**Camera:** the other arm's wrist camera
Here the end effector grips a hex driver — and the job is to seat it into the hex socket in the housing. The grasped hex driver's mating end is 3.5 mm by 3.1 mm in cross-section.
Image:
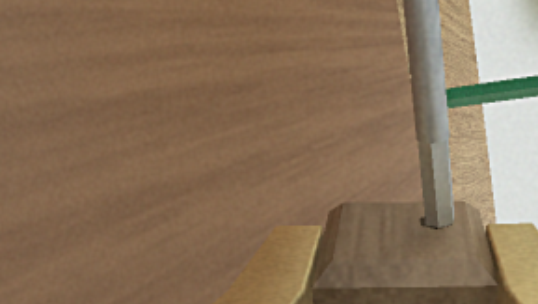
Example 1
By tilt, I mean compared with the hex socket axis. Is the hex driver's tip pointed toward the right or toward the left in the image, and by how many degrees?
Toward the right, 5°
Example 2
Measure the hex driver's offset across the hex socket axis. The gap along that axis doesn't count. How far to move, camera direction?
2.3 mm away from the camera.
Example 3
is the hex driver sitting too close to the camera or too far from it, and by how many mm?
too close to the camera, 2.3 mm
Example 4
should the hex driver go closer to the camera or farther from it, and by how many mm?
farther from the camera, 2.3 mm
